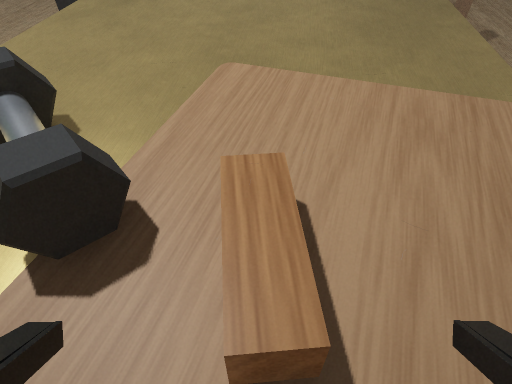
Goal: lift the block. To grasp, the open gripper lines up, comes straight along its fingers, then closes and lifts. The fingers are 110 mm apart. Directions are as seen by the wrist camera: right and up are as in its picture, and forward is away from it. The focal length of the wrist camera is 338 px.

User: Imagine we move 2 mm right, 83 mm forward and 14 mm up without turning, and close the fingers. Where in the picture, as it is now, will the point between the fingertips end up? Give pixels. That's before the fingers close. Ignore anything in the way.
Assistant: [259, 241]

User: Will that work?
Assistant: Yes

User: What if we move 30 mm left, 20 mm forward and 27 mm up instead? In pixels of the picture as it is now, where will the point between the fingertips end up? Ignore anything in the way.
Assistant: [168, 228]

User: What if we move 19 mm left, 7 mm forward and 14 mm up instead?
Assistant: [195, 277]

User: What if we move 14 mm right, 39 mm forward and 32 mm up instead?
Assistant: [292, 211]

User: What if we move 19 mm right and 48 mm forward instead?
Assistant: [302, 286]
